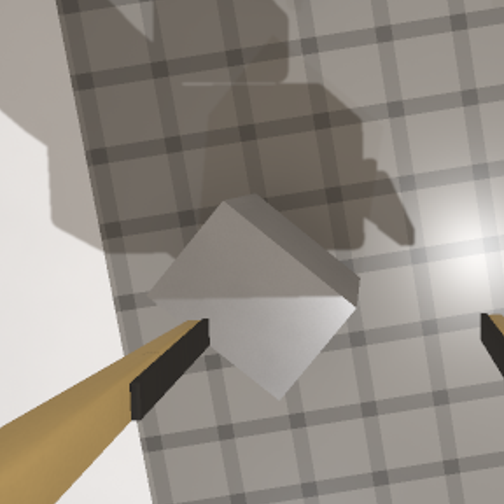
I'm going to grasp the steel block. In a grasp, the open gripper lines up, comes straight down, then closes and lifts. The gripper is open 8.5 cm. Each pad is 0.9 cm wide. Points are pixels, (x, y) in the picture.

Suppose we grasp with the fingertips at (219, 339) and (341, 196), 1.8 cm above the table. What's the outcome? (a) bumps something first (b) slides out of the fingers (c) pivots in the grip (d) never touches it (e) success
e
